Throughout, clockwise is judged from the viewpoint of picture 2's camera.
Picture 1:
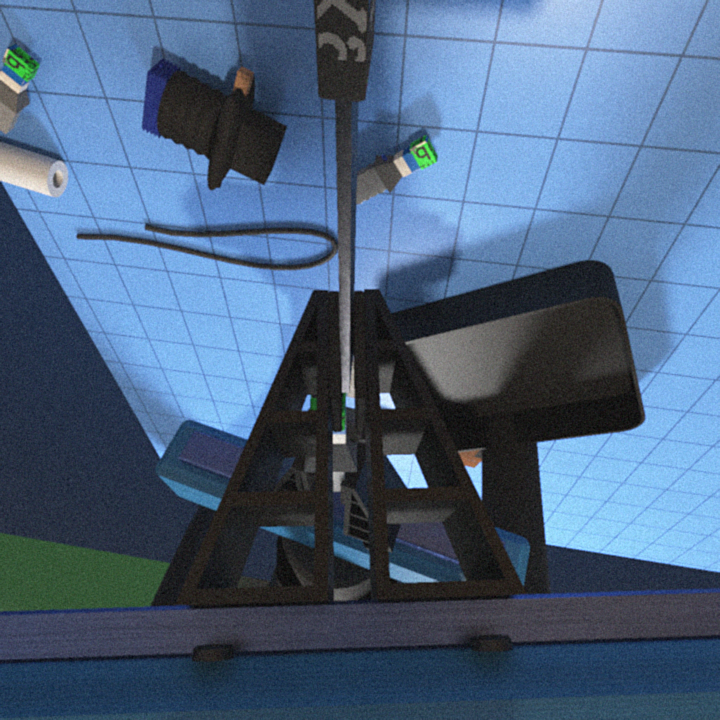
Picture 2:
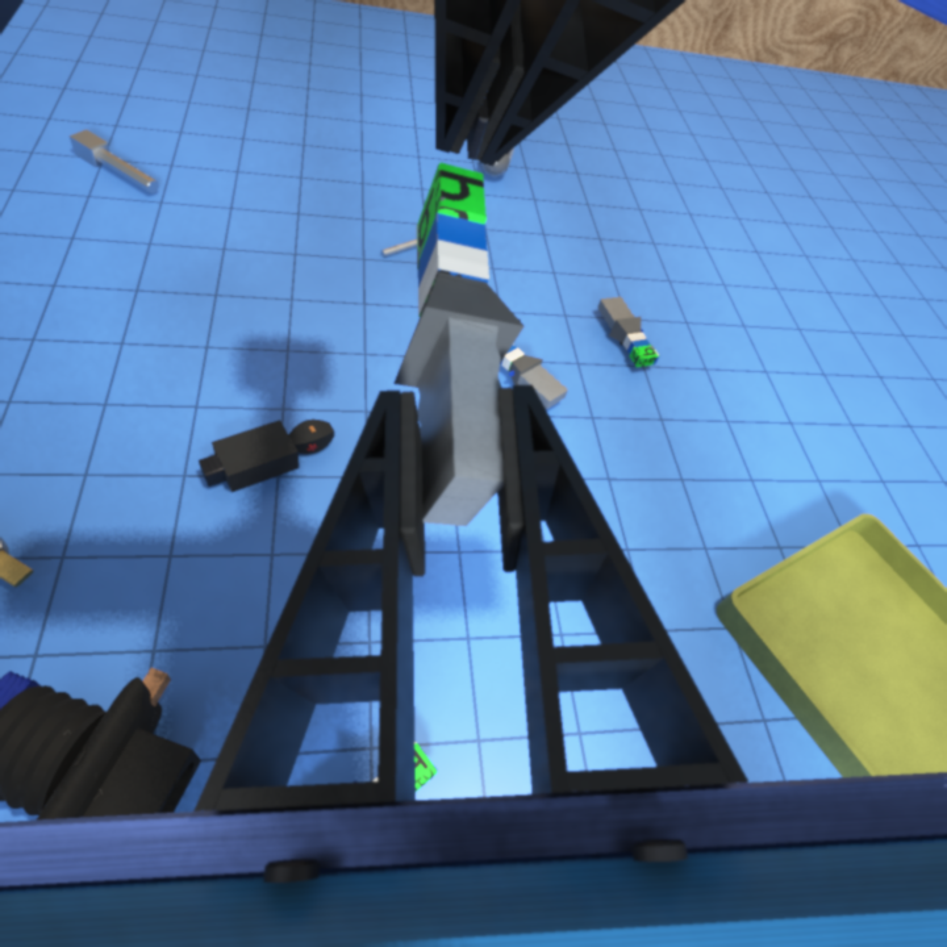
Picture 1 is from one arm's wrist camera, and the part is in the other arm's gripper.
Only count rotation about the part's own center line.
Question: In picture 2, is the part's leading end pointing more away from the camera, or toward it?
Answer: away
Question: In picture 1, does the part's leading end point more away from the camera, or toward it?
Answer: toward
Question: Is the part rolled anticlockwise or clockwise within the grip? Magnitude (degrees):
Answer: 20 degrees clockwise
